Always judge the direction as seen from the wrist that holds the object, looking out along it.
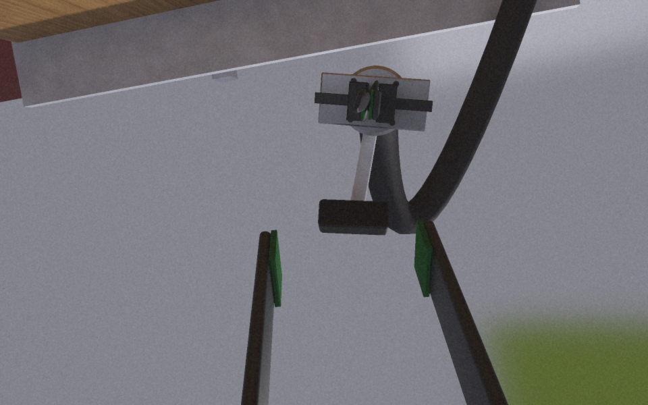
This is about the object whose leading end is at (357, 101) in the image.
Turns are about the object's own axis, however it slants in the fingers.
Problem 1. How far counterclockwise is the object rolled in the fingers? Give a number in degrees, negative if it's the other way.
15
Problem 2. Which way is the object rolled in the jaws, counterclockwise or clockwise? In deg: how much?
counterclockwise, 15 deg
